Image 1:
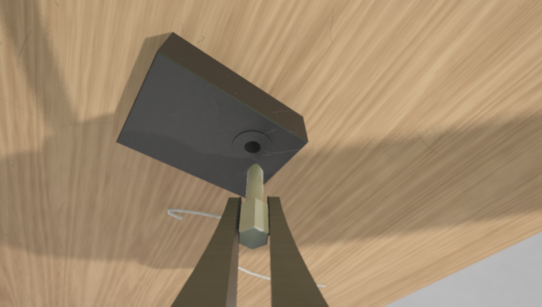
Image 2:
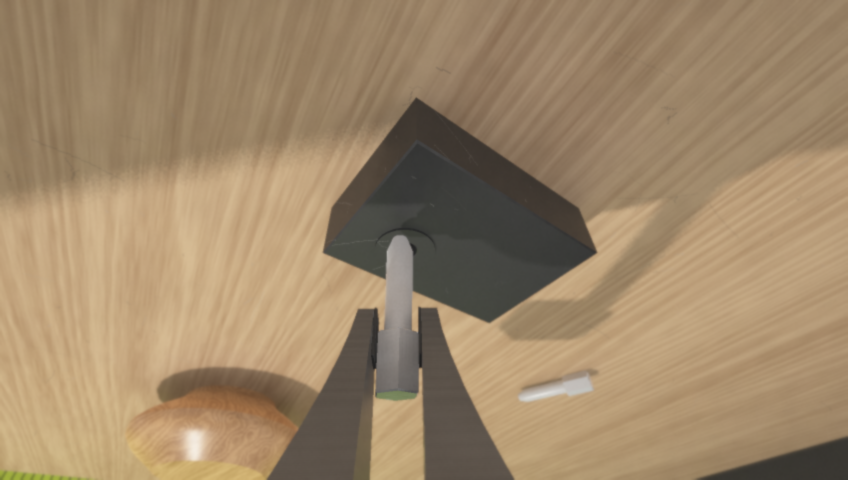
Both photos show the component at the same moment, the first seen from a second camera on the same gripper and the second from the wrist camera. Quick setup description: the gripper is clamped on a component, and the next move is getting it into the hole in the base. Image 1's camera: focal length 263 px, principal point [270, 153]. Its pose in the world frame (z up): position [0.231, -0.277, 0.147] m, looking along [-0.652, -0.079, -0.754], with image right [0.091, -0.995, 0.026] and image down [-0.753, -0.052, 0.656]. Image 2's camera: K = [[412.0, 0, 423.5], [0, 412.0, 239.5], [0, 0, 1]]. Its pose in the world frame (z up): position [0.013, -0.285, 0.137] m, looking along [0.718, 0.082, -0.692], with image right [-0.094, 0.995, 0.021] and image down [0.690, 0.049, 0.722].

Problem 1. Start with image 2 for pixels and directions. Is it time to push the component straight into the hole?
Not yet. Swing the component's tail end 11° towards the camera, pivoting on its tip. Move the component 1.9 mm right and 11.5 mm away from the camera. Then slide it straight in.
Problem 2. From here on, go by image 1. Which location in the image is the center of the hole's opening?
[252, 147]
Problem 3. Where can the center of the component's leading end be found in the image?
[255, 167]
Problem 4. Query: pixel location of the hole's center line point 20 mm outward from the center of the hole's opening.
[251, 172]
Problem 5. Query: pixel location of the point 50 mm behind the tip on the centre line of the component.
[253, 230]
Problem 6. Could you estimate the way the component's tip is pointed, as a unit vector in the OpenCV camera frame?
[-0.03, -0.50, 0.86]
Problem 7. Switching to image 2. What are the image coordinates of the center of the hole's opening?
[405, 251]
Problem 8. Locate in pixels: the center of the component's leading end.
[400, 239]
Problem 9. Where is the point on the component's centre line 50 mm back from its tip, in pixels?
[396, 380]
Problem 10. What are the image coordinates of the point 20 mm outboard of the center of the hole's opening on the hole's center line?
[404, 292]
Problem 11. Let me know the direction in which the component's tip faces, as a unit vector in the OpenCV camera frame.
[-0.01, -0.84, 0.55]
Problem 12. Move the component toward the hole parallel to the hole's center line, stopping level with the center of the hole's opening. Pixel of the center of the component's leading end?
[400, 230]
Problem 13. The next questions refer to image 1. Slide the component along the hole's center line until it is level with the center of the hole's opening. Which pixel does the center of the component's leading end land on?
[255, 162]
